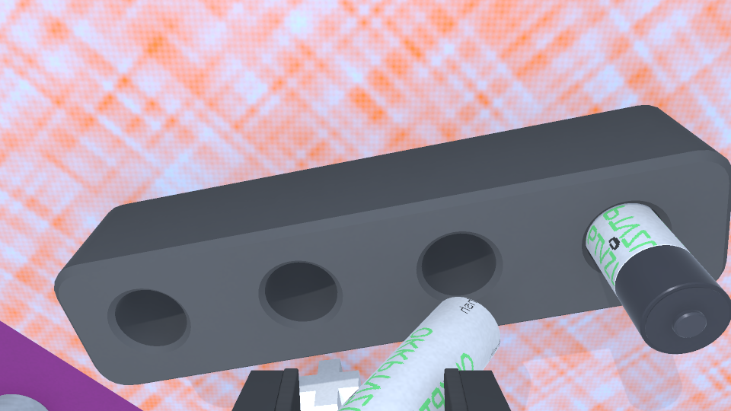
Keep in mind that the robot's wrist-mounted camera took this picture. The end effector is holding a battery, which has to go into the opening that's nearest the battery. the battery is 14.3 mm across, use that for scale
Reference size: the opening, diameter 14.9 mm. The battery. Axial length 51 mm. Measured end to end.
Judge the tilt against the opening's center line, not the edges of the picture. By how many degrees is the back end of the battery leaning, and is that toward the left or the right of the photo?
30°, toward the left.
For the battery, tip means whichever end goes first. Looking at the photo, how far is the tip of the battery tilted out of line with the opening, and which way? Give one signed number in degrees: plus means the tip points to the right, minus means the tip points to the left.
30°
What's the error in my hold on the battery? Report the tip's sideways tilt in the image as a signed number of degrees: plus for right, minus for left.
30°
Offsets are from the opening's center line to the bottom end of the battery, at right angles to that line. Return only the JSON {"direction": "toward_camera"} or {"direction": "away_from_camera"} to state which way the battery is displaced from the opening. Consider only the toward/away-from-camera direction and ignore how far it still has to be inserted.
{"direction": "away_from_camera"}
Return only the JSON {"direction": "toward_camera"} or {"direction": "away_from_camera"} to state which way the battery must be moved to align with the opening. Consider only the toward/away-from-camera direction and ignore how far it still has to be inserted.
{"direction": "toward_camera"}
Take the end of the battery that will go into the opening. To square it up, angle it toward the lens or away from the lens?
Toward the lens
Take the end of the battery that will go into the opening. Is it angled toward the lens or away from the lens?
Away from the lens
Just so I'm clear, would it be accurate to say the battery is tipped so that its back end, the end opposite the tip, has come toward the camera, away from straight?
Yes
